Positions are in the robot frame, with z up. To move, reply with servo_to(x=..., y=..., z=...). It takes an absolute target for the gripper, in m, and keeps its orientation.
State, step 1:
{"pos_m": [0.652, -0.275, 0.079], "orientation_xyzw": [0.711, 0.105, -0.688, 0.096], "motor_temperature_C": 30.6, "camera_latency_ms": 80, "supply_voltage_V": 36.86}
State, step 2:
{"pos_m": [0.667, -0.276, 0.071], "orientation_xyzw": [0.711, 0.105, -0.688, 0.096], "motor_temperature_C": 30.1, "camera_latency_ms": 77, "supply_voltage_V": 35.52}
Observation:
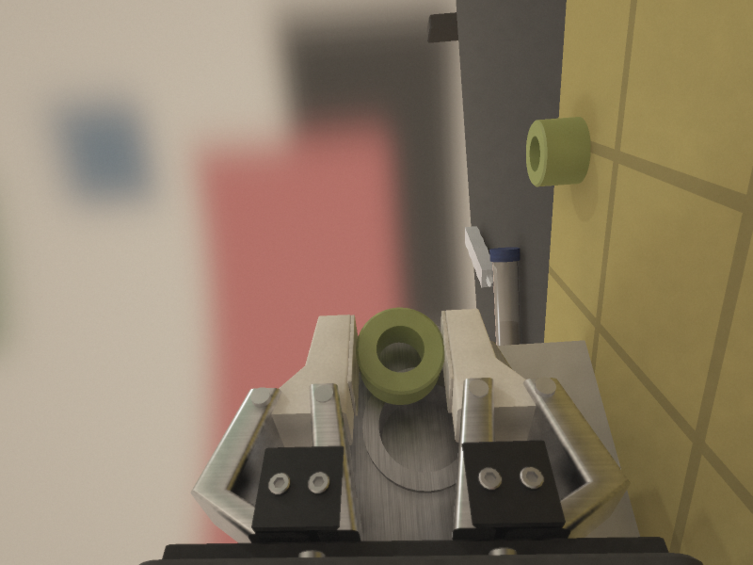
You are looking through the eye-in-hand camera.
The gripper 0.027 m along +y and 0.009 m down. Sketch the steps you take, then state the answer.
Now at [0.667, -0.276, 0.071]
Move by [0.000, 0.027, -0.009]
x: 0.667 + 0.000 = 0.667
y: -0.276 + 0.027 = -0.249
z: 0.071 - 0.009 = 0.062
Final answer: servo_to(x=0.667, y=-0.249, z=0.062)

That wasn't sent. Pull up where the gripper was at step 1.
[0.652, -0.275, 0.079]
